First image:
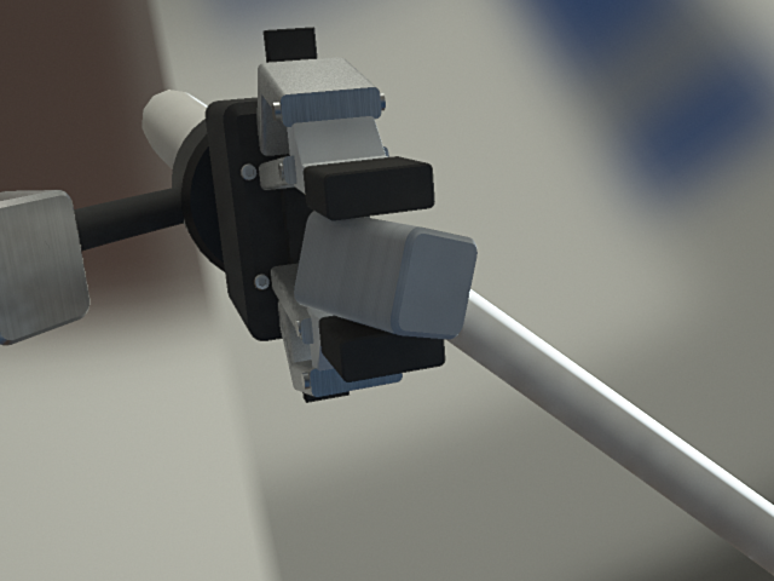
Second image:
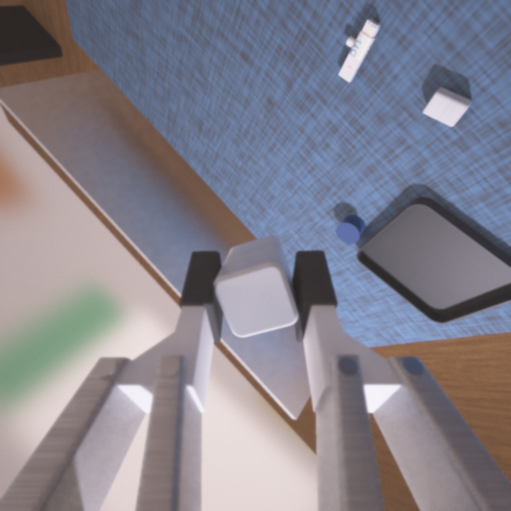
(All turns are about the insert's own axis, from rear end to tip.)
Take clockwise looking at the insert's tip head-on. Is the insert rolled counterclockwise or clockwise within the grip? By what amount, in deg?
19° clockwise
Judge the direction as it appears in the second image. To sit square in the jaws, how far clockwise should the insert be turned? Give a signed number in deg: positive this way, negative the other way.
19
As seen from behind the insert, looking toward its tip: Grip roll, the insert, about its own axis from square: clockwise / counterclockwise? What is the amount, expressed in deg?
19° counterclockwise
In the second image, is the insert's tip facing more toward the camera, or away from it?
away
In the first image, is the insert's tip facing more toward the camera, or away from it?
toward
